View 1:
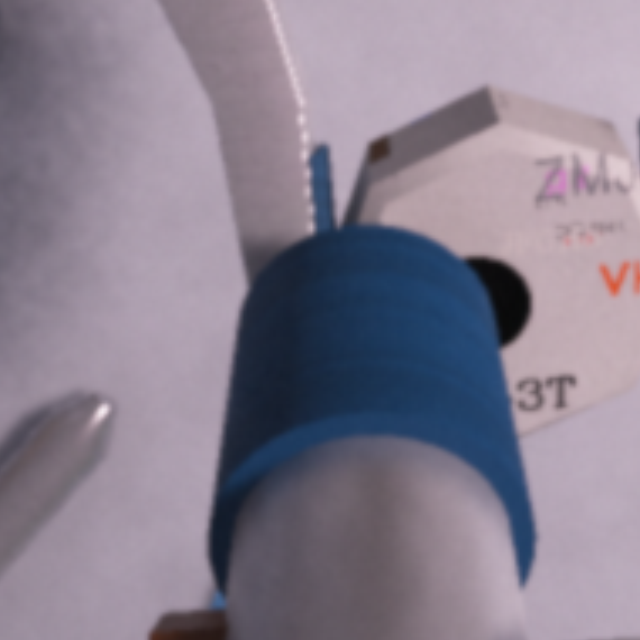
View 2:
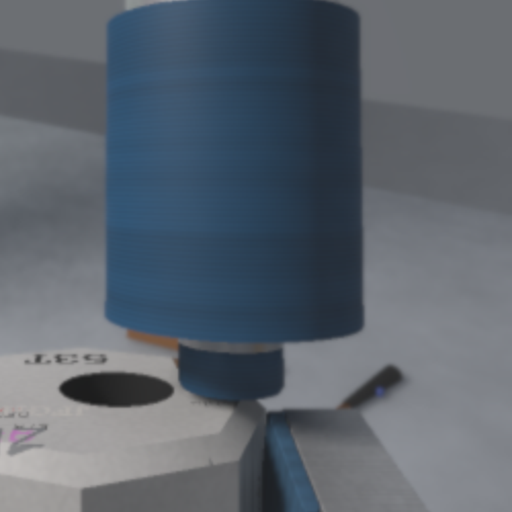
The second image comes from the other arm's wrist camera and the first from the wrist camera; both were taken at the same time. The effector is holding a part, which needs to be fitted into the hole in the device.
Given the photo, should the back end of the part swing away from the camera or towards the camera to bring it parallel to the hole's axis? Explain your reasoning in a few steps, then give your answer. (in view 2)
If it were straight, the part would be seen about 73° from end-on
It's seen about 76° from end-on
Its back end leans 76 - 73 = 3° away from the camera, so its leading end points towards the camera
Final answer: towards
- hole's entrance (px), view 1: [475, 307]
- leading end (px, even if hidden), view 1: [364, 302]
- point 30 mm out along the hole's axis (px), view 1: [504, 452]
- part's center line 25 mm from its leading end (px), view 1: [368, 428]
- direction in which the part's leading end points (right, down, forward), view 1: [-0.02, -0.44, 0.90]
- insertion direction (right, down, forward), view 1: [-0.02, -0.40, 0.91]
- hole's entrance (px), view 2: [116, 388]
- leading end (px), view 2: [230, 386]
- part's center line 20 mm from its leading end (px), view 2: [230, 214]
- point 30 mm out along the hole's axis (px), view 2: [116, 138]
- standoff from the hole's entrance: 1.0 mm
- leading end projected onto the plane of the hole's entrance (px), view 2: [230, 395]
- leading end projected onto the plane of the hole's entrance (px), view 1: [364, 298]
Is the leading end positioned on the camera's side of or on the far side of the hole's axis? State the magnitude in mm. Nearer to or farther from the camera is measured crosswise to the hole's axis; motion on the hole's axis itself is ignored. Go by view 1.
2.9 mm to the camera's side
